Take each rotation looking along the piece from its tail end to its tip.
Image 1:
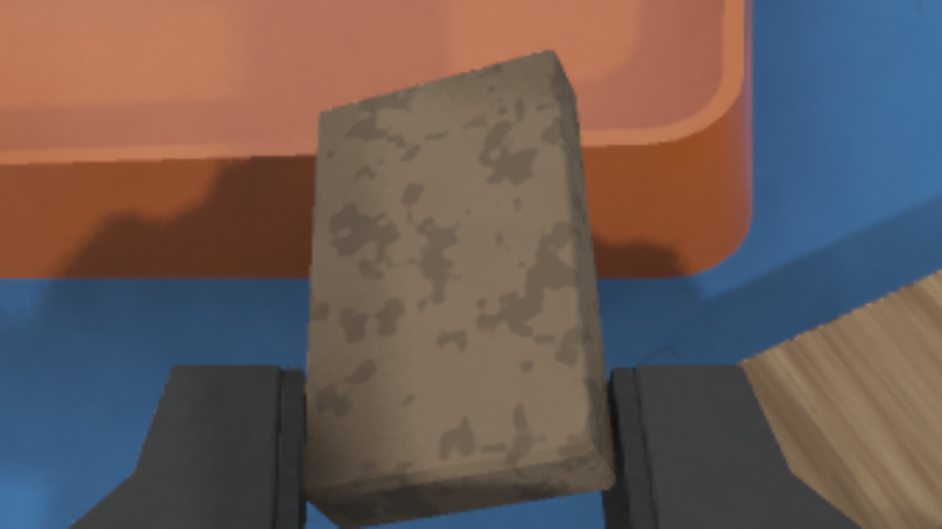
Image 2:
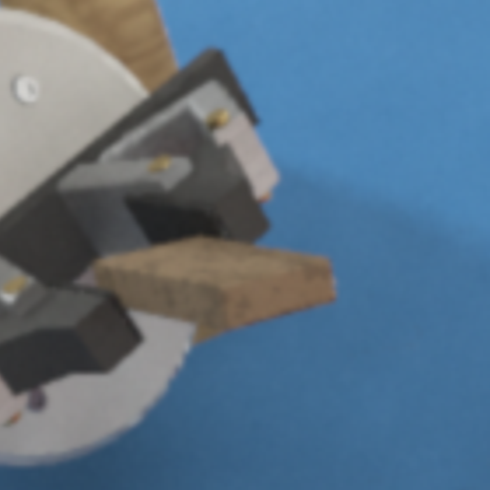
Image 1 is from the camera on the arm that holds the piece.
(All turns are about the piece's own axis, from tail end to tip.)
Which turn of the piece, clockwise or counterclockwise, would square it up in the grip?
Clockwise
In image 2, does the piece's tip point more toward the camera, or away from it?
Toward
